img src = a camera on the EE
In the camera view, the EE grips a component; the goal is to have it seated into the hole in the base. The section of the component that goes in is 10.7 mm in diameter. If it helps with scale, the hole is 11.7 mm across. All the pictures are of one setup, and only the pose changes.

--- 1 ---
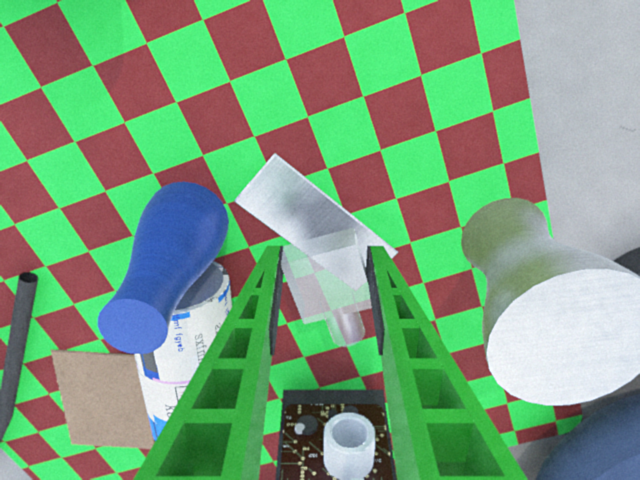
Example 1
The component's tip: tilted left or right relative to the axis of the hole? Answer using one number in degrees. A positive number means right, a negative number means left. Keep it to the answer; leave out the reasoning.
+16.7
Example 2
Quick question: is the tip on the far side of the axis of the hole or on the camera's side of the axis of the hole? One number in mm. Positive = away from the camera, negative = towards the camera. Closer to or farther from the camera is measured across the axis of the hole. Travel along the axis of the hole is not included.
+12
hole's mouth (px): [349, 431]

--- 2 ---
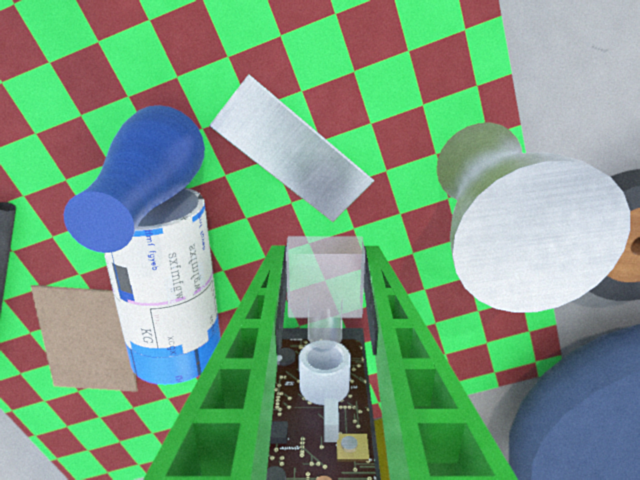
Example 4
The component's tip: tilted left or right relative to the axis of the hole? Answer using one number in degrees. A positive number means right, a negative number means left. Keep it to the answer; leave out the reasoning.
0.0
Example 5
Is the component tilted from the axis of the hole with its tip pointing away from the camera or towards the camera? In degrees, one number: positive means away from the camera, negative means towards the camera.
0.0
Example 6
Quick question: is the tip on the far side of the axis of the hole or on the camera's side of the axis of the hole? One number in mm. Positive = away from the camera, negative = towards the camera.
0
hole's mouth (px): [324, 356]

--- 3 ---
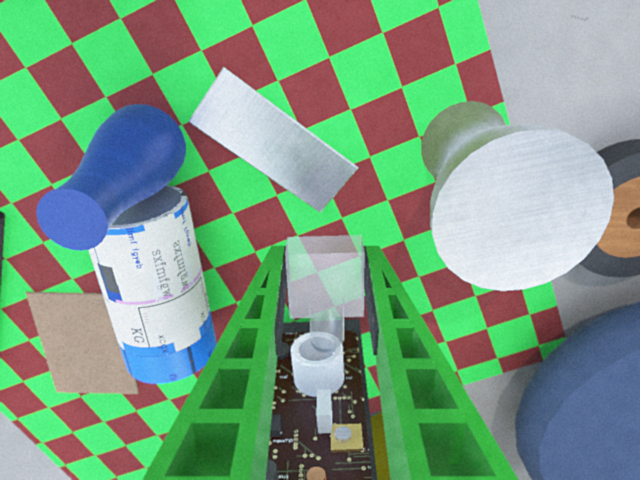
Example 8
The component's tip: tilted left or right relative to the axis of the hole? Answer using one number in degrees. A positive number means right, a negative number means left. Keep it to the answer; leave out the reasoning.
-1.7
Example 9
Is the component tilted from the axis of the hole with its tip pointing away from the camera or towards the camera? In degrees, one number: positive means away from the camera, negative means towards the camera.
-0.3
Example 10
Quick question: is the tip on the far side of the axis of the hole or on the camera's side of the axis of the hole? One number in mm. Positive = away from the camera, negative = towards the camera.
0
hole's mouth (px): [316, 347]

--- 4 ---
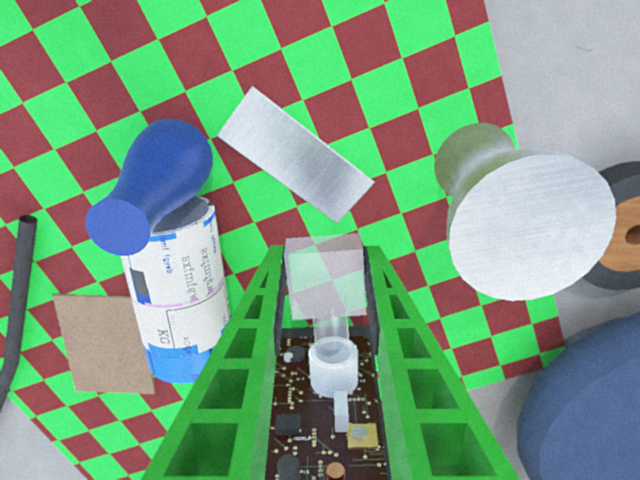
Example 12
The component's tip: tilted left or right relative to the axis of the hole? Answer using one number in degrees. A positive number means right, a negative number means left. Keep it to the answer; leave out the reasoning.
+2.6
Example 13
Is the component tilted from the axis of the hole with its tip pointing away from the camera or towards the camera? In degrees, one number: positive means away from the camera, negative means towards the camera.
-1.2
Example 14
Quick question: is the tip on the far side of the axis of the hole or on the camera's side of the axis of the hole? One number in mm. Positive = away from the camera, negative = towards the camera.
-8
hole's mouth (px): [333, 351]

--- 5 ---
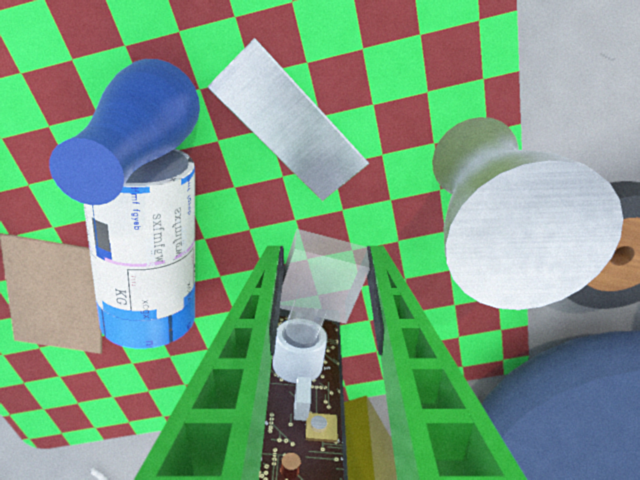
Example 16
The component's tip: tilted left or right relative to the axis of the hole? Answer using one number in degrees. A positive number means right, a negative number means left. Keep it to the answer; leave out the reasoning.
-10.0
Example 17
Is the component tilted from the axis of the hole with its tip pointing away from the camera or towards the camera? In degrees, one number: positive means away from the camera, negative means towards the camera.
+2.1
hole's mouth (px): [301, 334]

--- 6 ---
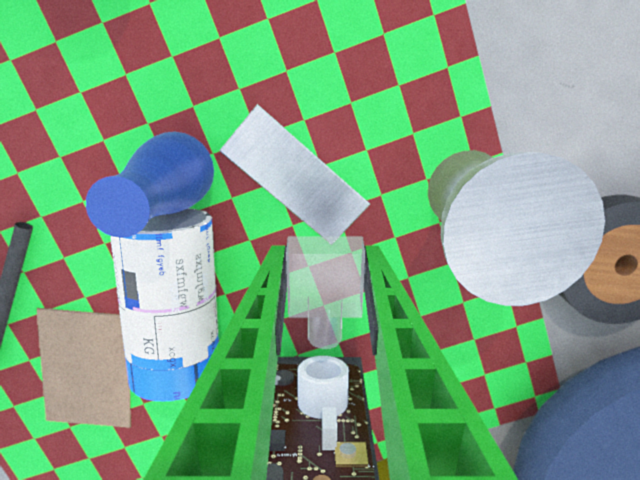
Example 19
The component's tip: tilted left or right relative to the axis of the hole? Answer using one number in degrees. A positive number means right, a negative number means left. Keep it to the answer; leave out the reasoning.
+0.3
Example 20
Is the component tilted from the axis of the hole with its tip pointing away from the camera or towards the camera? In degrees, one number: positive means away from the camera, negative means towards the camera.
+11.2
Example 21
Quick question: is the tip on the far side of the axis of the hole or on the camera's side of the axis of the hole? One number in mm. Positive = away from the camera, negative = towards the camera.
-2
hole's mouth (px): [323, 368]

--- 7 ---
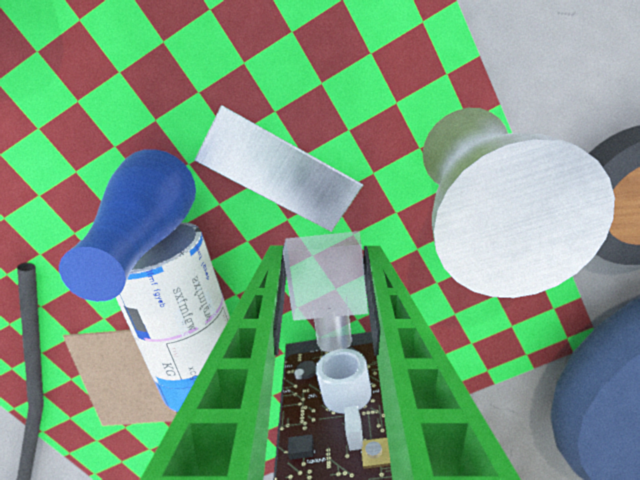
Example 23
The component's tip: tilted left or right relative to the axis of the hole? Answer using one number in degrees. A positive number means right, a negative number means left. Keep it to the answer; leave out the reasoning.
-4.6
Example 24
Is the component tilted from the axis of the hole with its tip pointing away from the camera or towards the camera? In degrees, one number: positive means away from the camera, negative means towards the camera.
-7.2
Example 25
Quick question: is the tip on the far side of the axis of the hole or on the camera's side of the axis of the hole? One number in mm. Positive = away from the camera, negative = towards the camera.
-3
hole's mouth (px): [340, 365]

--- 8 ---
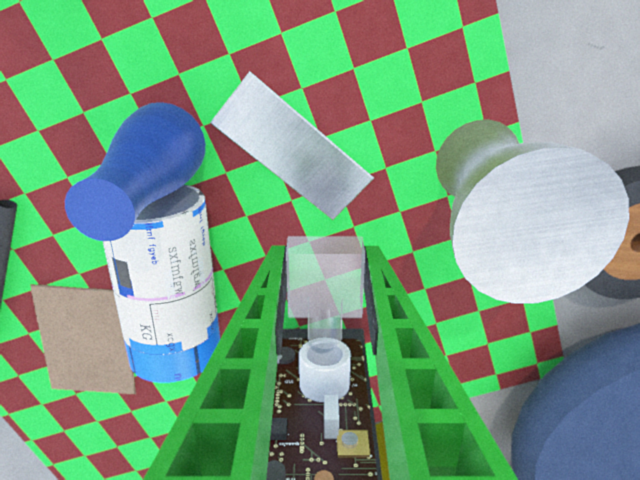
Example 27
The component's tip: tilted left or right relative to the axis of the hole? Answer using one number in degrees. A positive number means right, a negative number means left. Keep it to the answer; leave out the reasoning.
0.0
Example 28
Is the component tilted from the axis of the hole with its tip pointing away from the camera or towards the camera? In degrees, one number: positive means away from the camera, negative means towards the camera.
+2.0
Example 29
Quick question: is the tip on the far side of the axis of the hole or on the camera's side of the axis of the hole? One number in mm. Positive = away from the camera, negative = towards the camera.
0
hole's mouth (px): [324, 352]
